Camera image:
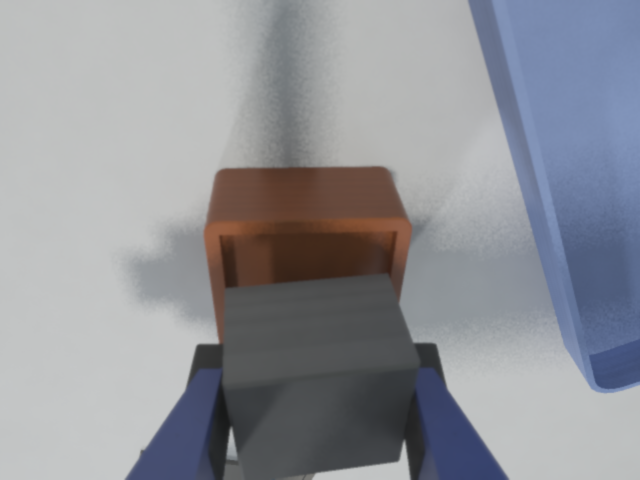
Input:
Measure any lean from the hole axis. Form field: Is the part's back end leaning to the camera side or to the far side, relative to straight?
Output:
The back end leans 1.8° to the far side.

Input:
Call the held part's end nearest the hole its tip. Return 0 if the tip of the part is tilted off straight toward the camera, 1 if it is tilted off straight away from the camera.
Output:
0

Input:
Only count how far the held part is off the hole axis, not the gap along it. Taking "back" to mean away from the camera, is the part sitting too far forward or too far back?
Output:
too far back

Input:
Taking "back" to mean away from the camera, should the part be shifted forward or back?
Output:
forward

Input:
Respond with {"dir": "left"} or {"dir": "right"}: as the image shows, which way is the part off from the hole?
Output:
{"dir": "left"}

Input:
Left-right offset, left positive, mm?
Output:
0.7 mm

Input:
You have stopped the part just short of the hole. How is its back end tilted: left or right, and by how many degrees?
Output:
Right, 3.3°

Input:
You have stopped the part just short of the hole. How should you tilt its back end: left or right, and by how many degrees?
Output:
Left, 3.3°

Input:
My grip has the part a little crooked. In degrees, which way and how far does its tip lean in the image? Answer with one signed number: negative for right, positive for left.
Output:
3.3°

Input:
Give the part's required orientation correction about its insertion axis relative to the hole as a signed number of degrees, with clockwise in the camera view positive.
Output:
1.6°

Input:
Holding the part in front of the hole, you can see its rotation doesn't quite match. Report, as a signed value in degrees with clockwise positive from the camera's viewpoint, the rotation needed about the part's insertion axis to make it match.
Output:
+1.6 degrees

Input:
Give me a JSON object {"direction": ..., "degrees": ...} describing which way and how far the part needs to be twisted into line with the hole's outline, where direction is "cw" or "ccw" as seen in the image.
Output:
{"direction": "cw", "degrees": 1.6}
